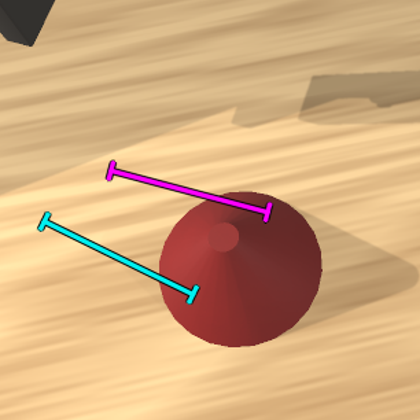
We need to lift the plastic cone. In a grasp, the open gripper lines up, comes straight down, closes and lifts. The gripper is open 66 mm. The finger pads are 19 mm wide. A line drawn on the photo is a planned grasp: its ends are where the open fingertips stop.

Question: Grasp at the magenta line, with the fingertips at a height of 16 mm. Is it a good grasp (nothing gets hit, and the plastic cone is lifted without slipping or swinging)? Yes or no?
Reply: No
